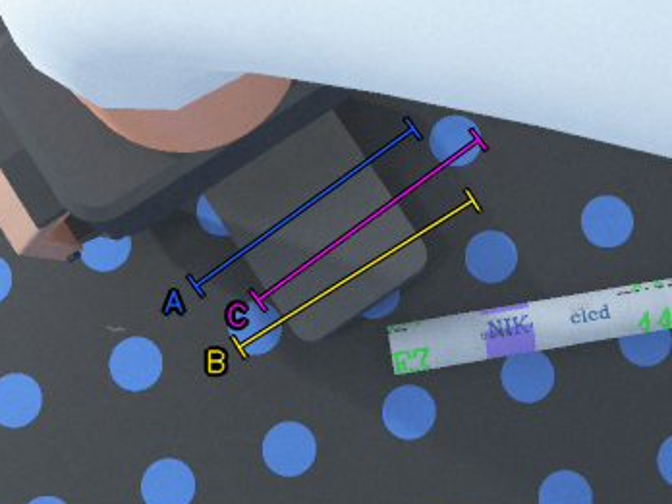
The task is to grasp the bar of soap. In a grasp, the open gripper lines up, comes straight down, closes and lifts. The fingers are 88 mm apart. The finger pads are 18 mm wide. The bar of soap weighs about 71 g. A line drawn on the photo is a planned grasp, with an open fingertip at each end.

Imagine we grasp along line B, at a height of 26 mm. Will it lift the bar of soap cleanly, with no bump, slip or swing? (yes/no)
no
